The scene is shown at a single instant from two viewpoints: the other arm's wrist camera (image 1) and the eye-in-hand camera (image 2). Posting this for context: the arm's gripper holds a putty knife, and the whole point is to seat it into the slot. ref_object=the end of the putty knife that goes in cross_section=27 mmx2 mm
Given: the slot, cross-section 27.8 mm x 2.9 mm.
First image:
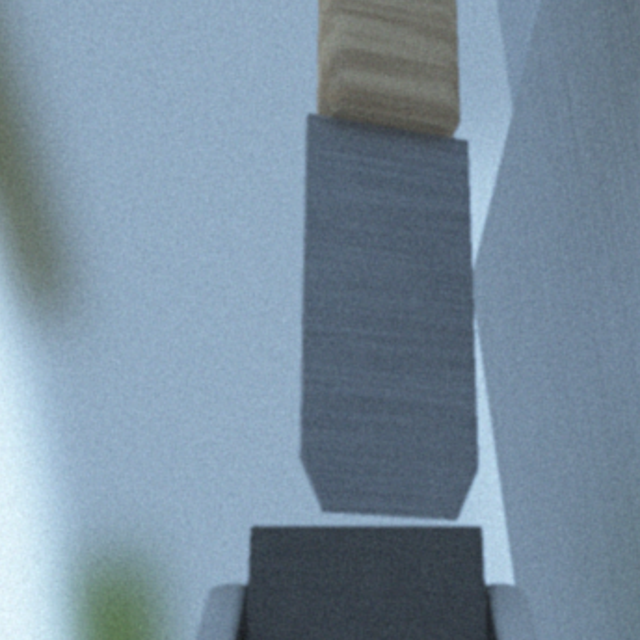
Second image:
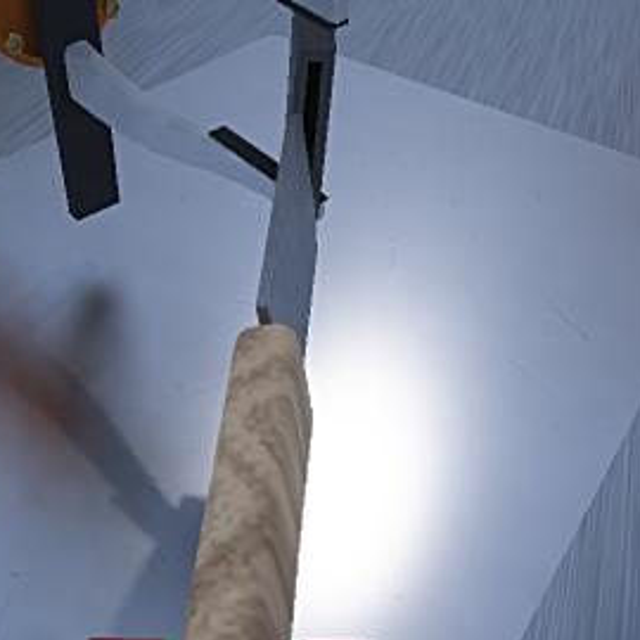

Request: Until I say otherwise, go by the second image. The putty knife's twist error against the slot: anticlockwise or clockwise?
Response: The twist error is anticlockwise.
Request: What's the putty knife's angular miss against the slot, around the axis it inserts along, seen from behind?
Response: 14 degrees counterclockwise
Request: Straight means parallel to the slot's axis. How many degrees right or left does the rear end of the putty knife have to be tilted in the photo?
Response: 5° right.
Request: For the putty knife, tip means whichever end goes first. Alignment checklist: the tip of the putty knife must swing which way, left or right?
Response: left
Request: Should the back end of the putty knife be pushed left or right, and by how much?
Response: Right, 5°
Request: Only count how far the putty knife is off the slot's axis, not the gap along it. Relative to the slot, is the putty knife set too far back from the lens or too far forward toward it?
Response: Too far back from the lens, 3.5 mm.
